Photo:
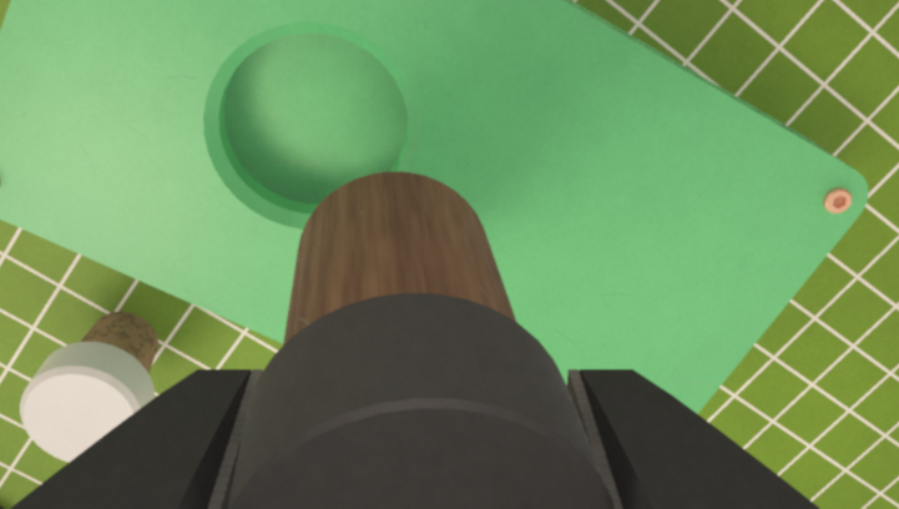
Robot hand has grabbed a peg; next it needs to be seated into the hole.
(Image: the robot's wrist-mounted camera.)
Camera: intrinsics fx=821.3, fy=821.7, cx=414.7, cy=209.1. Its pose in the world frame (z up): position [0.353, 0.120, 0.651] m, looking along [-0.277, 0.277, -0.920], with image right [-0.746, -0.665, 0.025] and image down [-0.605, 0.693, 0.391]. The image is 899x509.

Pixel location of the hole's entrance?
(312, 131)
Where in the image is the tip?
(393, 261)
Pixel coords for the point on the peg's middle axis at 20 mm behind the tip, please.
(400, 337)
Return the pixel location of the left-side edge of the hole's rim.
(216, 118)
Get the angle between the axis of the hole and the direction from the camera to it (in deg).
18°
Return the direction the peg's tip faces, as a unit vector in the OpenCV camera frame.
[-0.07, -0.39, 0.92]
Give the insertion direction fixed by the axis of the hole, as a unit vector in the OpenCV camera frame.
[-0.02, -0.39, 0.92]
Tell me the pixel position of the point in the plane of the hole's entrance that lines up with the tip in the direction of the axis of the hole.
(393, 204)
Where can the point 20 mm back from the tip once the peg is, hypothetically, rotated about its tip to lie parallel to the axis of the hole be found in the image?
(393, 337)
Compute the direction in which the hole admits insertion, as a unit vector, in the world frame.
[0.00, 0.00, -1.00]
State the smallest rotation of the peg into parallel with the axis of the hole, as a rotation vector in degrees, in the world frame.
[-2, 2, 0]
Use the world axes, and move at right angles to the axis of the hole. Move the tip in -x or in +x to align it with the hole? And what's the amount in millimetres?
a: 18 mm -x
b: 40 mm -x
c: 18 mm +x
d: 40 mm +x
c
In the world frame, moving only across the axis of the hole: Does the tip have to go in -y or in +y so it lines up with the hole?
-y
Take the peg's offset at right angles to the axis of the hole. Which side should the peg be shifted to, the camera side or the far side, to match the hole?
The camera side, 11 mm.
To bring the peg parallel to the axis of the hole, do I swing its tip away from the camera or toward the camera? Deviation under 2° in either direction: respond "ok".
ok
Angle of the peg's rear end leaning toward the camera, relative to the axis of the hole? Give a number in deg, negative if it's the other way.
1
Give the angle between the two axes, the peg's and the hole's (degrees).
2°
